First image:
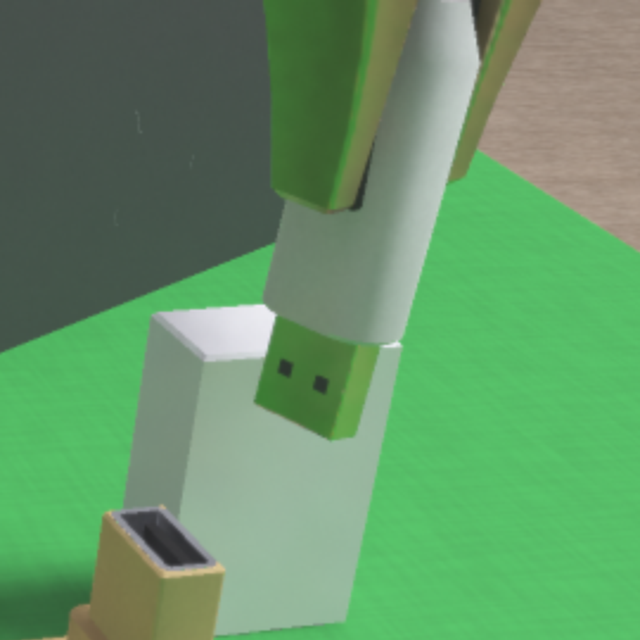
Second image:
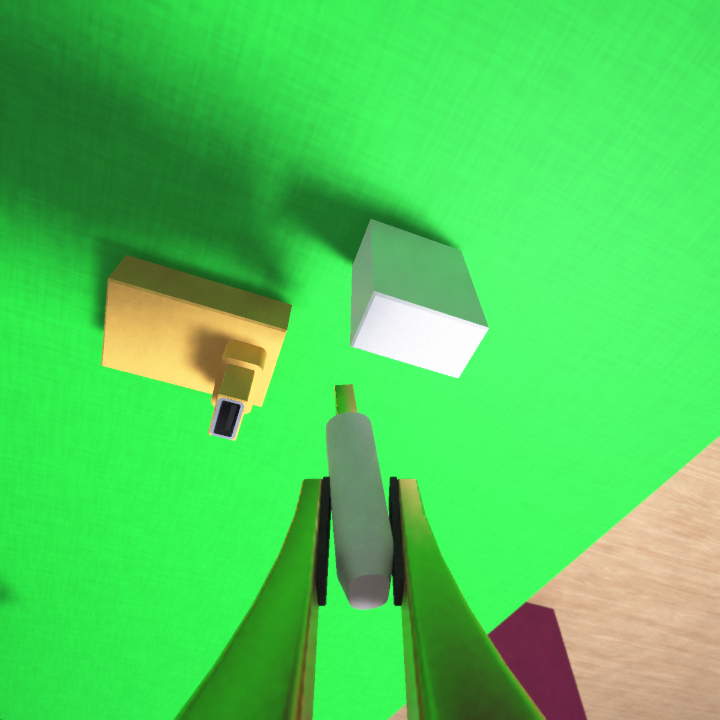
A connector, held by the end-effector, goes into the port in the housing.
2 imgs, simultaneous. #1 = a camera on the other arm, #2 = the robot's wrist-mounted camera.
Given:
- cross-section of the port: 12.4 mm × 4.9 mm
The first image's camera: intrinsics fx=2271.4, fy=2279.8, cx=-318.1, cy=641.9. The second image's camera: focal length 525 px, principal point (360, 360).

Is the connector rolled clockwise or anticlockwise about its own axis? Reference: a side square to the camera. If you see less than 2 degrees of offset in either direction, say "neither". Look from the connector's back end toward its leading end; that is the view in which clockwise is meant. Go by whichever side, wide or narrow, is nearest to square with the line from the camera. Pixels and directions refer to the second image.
clockwise
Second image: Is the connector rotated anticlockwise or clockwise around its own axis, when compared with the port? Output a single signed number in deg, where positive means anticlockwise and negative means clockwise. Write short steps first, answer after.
Across its leading end, its midline runs from (335, 403) to (353, 402)
Matched to the port, that would run from (335, 401) to (352, 404)
So it's rolled about 20° anticlockwise
So: 20
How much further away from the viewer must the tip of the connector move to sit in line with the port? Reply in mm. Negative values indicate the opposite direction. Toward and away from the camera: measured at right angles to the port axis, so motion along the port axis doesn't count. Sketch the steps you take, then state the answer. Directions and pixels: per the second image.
The second image: leading end at (344, 402), port at (226, 419)
The first image: leading end at (303, 420), port at (163, 538)
Let g be the gap along the axis, d the offset away from the second image's camera, and s the offset to the right in the second image
s ≈ 28.3 mm
In the second image it looks -10.8 mm out along the axis: 0.71 g + 0.7 d - 0.1 s = -10.8
In the first image it looks 15.7 mm out along the axis: 0.89 g - 0.36 d + 0.27 s = 15.7
Solving: g = 3.2 mm, d = -14.6 mm
So: 14.6
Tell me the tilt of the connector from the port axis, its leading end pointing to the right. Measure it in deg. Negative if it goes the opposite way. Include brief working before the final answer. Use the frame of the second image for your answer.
Leading end at (344, 402)
30 mm back along its center line: (357, 502)
If it were straight, that would be at (340, 502)
The difference has a component of 16.2 px to the right
At about 4.95 px/mm, that's 16.2 / 4.95 = 3.3 mm
Its back end leans asin(3.3 / 30) = 6° that way, so its leading end points to the left
So: -6
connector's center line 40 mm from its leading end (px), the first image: (395, 74)
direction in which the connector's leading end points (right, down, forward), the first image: [-0.13, 0.89, 0.45]
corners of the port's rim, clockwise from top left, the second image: (222, 399), (241, 404), (231, 437), (213, 432)
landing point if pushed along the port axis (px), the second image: (344, 394)
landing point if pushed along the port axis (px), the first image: (299, 445)
